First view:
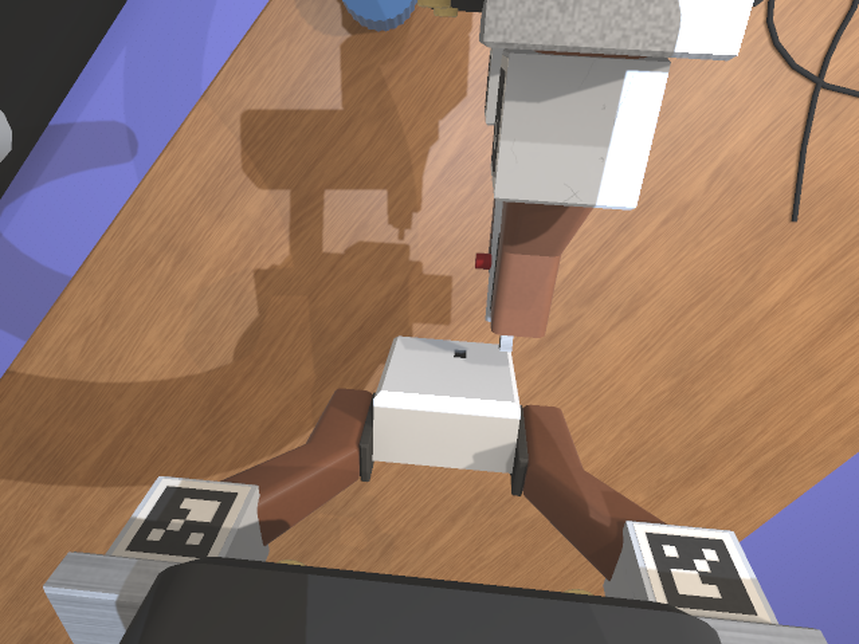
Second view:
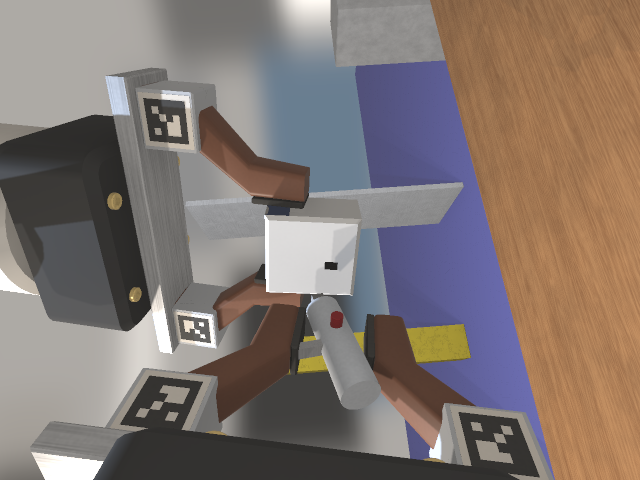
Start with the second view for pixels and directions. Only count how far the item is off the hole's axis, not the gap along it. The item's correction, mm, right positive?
5 mm

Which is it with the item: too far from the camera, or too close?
Too far from the camera, 9 mm.

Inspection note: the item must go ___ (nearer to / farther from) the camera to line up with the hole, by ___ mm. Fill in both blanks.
Nearer to, 9 mm

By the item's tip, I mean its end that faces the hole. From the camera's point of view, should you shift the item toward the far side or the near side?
The near side

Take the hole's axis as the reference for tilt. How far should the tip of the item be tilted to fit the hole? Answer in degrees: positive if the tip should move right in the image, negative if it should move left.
+15°

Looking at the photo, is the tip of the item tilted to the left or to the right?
To the left.
